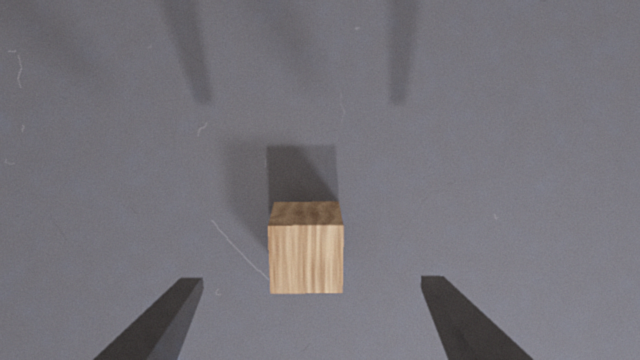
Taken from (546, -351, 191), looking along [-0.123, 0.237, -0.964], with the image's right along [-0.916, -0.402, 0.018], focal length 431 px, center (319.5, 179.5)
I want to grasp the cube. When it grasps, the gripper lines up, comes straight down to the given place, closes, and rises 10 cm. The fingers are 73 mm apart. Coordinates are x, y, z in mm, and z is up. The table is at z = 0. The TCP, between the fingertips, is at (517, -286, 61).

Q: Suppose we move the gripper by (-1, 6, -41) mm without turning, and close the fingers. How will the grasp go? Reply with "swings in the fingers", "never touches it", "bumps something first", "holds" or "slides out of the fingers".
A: holds
